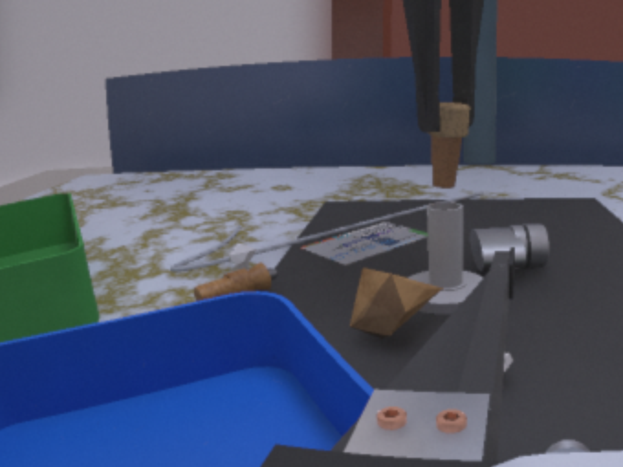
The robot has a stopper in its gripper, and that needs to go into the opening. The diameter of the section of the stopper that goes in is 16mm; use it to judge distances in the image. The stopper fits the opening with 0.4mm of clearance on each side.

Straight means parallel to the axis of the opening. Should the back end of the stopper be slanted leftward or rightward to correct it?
It should be slanted leftward.
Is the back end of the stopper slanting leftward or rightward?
It slants rightward.
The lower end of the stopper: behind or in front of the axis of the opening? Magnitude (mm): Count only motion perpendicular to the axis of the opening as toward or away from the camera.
Can't tell exactly from this view: probably between 10.0 mm in front and 7.0 mm behind. I'd look again from closer, or from another side.
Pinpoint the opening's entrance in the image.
[444, 206]
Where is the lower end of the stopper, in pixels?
[443, 185]
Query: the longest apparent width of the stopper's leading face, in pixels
22
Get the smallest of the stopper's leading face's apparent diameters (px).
6
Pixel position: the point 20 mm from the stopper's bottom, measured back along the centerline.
[445, 149]
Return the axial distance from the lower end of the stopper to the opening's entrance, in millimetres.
11.0
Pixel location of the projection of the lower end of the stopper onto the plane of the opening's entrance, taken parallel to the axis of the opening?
[444, 205]
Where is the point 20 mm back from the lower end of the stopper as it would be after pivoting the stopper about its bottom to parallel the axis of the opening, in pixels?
[443, 149]
